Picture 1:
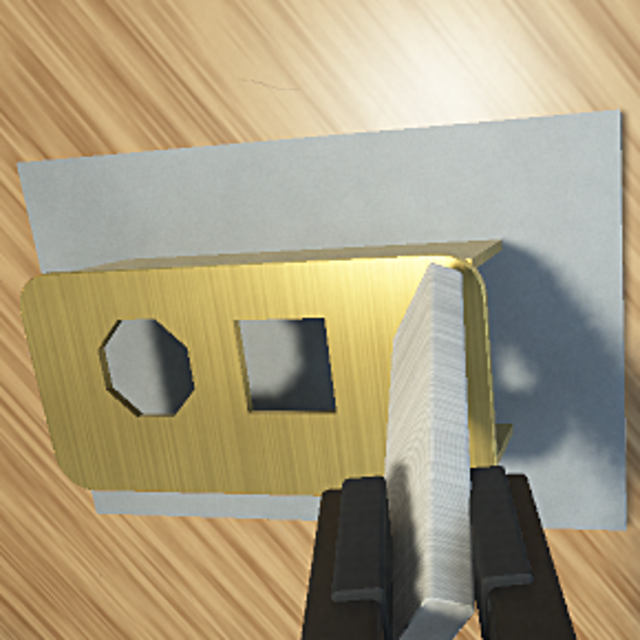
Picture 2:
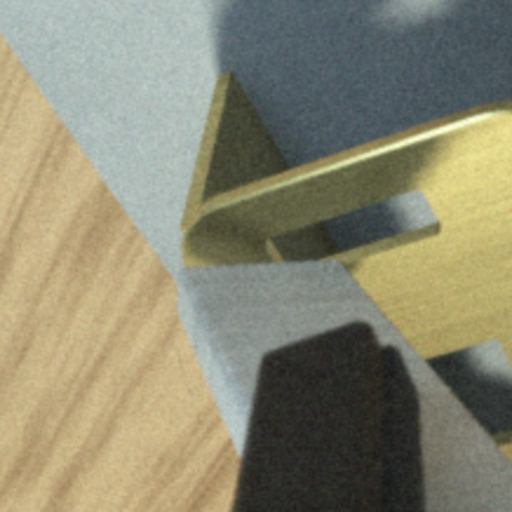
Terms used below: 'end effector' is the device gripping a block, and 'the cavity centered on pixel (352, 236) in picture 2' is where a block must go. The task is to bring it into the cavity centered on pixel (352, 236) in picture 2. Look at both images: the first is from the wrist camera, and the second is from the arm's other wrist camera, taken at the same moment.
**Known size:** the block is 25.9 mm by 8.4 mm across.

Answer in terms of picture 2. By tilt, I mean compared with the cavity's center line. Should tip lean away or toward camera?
toward
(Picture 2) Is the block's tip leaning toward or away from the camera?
It's leaning away from the camera.
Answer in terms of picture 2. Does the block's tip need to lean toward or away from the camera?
It needs to lean toward the camera.
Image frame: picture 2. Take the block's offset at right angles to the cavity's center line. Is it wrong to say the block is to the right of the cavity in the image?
Yes
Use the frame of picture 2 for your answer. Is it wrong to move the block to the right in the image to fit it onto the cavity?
No
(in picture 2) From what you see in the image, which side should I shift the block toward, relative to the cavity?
The right
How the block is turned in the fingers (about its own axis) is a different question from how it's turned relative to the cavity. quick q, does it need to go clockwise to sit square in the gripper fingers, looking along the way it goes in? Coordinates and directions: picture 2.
no
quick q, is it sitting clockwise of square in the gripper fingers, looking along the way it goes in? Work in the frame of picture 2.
yes
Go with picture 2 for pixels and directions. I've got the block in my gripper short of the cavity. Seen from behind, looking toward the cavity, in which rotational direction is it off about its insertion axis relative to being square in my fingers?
Clockwise
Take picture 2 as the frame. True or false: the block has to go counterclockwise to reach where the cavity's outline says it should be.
True.
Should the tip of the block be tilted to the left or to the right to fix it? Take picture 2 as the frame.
The tip should be tilted to the right.
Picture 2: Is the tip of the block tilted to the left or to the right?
The tip is tilted to the left.
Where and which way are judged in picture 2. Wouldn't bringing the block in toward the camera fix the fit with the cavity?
Yes
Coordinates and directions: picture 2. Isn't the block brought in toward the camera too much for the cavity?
No
